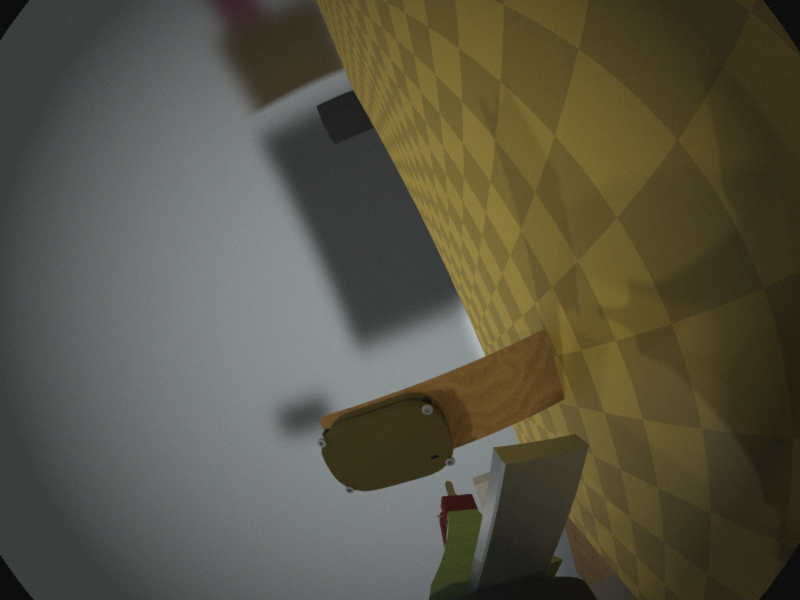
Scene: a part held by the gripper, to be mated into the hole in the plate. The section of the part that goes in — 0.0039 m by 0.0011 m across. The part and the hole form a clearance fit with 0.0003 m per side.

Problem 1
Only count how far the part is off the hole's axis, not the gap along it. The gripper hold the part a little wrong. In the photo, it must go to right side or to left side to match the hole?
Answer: Left side
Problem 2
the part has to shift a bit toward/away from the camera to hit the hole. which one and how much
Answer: toward, 7.2 mm
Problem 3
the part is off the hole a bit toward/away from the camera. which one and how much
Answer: away, 7.2 mm
